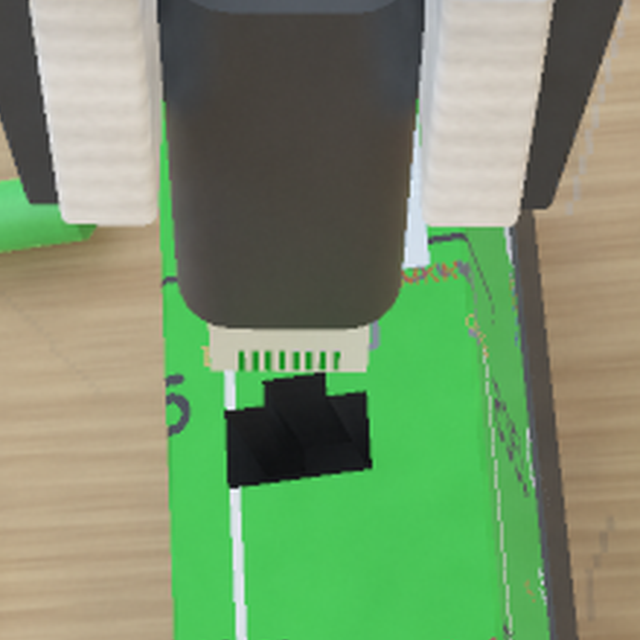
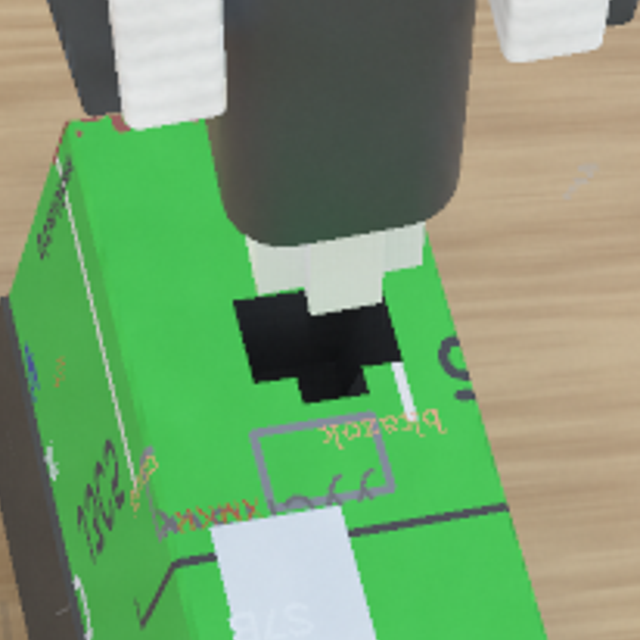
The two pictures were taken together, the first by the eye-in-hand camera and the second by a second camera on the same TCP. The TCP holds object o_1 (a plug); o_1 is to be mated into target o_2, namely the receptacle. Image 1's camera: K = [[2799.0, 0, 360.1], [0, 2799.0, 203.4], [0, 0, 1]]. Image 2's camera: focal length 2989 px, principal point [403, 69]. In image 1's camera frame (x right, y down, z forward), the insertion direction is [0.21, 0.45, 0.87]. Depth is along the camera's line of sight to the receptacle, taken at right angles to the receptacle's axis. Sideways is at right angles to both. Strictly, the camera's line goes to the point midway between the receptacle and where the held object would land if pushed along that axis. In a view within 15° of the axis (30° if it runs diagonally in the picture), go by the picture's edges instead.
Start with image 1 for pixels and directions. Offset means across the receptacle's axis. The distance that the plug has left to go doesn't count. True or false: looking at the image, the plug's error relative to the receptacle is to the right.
True

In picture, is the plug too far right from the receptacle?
Yes
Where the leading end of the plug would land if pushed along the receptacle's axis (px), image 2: [275, 347]
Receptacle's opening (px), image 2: [317, 331]
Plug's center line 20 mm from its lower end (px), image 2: [331, 108]
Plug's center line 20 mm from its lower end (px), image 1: [290, 209]
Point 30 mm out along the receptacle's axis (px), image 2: [419, 140]

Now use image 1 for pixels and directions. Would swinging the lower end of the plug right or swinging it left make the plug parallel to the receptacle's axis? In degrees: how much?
12.0 degrees right

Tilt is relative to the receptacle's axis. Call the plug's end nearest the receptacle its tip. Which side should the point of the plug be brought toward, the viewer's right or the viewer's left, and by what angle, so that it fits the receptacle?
The viewer's right, 12.0°
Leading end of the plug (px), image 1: [289, 332]
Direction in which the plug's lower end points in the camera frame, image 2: [-0.03, 0.46, 0.89]
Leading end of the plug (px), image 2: [330, 238]
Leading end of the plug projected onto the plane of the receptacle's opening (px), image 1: [340, 423]
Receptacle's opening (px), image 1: [297, 439]

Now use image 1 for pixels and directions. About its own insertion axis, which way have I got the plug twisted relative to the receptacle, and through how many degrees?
Clockwise, through 3.4 degrees.

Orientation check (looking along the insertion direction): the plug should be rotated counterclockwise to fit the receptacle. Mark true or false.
True

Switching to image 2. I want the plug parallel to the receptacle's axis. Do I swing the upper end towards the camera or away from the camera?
Away

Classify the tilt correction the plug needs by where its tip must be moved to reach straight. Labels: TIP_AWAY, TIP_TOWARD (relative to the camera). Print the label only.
TIP_TOWARD
